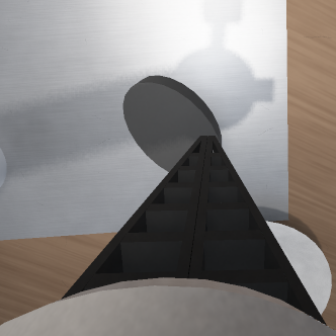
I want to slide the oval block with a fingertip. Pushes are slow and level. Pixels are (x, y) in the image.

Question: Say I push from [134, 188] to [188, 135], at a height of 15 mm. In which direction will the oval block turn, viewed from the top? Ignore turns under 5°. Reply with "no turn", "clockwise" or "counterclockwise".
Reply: counterclockwise
